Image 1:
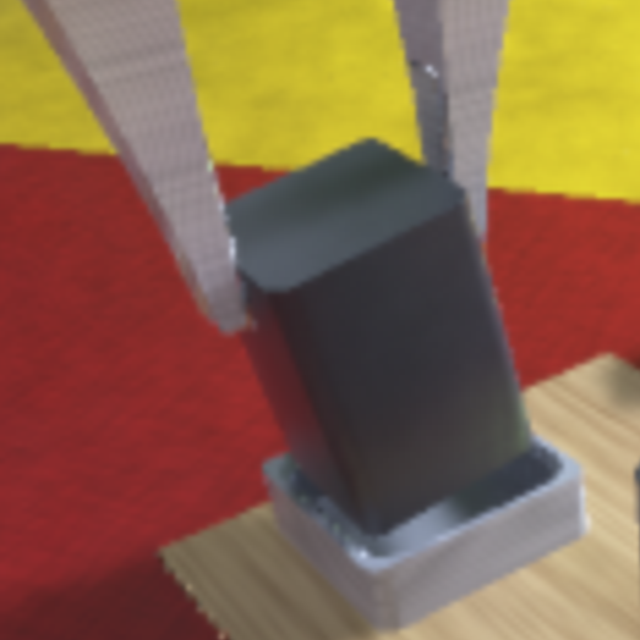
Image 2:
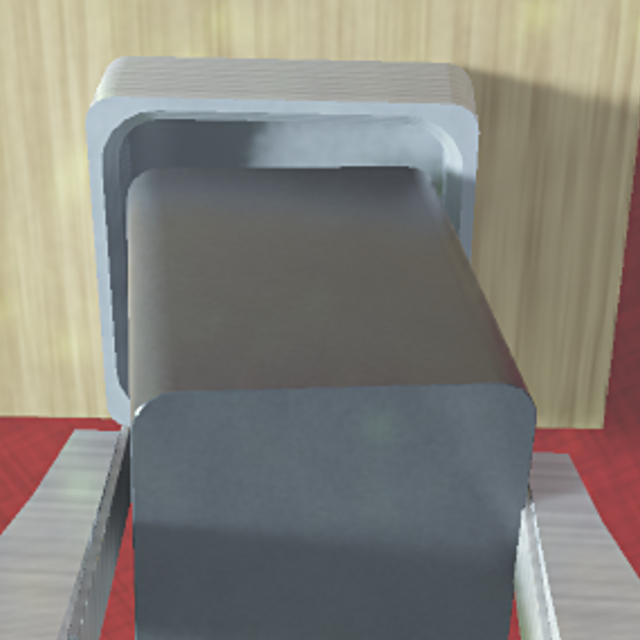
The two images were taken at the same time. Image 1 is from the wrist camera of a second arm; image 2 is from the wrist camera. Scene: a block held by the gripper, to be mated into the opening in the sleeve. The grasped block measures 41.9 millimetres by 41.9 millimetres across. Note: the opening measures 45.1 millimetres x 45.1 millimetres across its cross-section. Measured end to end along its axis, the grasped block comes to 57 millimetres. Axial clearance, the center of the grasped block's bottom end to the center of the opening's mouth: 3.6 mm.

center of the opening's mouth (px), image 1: [419, 467]
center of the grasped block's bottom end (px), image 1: [410, 448]
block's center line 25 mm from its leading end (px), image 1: [377, 352]
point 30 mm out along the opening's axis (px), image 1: [395, 342]
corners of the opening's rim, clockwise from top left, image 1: [279, 465], [452, 391], [564, 469], [378, 558]
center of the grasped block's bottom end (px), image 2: [280, 305]
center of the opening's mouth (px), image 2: [283, 276]
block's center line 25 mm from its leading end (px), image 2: [299, 398]
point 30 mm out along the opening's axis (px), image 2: [270, 389]
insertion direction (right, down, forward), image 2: [0.01, -0.50, 0.87]
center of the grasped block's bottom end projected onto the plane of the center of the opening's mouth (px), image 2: [281, 293]
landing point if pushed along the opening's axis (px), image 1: [413, 462]

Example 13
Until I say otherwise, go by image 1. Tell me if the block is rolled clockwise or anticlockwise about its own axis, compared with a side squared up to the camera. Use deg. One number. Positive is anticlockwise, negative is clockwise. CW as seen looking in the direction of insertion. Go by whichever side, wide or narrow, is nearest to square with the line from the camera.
18

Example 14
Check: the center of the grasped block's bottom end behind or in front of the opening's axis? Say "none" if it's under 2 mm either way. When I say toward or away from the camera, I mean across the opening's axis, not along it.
behind

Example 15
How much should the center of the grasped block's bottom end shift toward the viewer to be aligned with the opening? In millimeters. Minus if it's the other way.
2.6

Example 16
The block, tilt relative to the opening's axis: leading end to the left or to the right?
right

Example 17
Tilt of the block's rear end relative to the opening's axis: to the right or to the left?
left

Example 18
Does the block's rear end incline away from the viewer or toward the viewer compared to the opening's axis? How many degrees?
5° toward

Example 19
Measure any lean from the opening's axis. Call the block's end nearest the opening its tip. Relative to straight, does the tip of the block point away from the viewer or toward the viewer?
away

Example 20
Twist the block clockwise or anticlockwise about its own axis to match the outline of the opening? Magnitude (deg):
2° anticlockwise

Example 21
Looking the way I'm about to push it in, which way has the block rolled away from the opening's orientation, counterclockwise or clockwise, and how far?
Clockwise, 2°.

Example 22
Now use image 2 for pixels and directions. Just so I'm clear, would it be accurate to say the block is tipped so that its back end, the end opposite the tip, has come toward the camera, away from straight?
Yes

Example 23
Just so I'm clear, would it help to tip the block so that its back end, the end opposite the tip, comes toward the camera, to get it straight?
No
